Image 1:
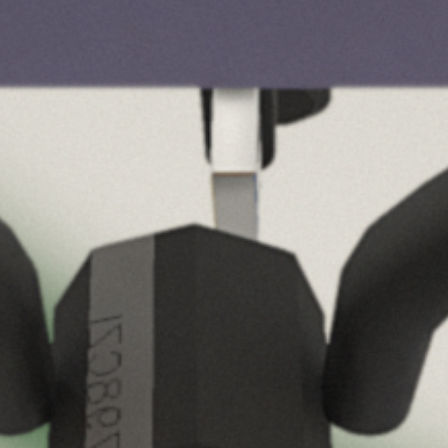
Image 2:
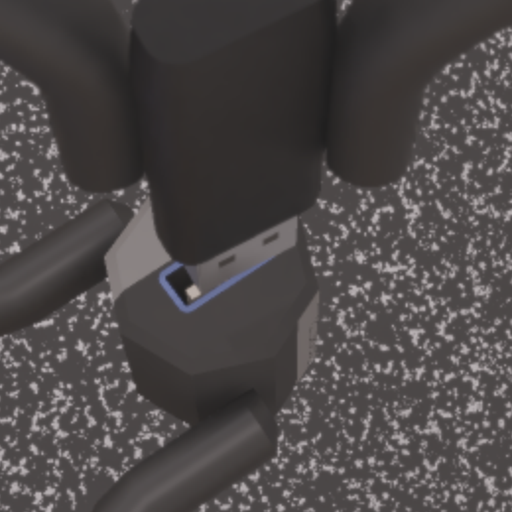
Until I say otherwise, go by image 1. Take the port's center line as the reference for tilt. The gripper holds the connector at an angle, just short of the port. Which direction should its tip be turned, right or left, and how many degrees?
Right, 2 degrees

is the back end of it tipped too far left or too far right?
right

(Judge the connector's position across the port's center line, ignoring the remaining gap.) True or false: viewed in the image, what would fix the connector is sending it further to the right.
False
